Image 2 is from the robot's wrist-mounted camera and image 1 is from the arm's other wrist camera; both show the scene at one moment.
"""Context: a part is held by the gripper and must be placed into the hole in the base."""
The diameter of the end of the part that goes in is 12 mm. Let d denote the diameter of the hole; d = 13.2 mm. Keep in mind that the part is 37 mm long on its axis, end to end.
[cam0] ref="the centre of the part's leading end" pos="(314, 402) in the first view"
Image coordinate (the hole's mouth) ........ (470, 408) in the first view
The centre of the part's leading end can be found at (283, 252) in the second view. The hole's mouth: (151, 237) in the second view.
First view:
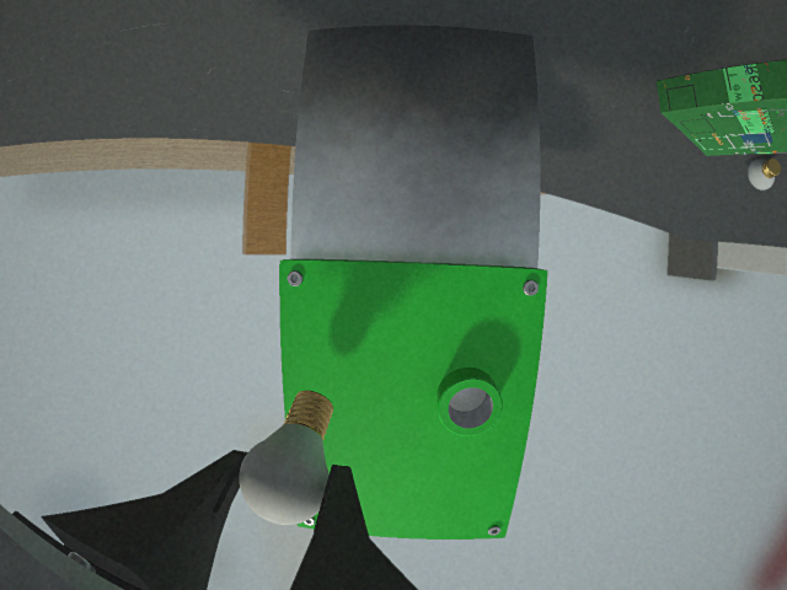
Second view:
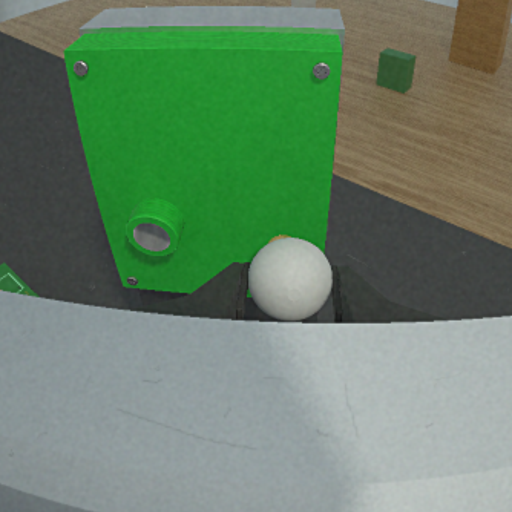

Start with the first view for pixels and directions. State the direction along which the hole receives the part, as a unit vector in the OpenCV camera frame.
[0.05, -0.12, 0.99]
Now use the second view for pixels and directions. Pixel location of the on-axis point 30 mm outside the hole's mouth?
(127, 305)
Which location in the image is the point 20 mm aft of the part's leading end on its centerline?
(288, 272)
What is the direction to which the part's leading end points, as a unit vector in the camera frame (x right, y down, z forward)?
[-0.09, -0.07, 0.99]
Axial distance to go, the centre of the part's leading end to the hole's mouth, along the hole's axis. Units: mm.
2.8 mm
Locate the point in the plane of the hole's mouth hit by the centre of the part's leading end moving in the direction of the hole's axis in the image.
(283, 246)
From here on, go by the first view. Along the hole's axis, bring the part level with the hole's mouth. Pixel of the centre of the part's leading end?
(317, 398)
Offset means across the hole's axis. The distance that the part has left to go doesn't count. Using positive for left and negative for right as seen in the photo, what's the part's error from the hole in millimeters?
+44.6 mm
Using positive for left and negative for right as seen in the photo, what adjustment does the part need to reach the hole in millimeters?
-44.6 mm
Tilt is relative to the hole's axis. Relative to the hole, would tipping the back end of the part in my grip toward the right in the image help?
Yes
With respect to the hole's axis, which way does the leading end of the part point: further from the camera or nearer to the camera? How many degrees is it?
29 degrees nearer
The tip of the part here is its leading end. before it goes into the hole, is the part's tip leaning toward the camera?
yes
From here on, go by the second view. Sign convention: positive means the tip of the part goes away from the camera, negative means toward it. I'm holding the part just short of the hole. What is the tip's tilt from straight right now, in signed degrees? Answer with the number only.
29
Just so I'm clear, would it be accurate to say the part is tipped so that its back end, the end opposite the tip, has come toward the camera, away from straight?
Yes
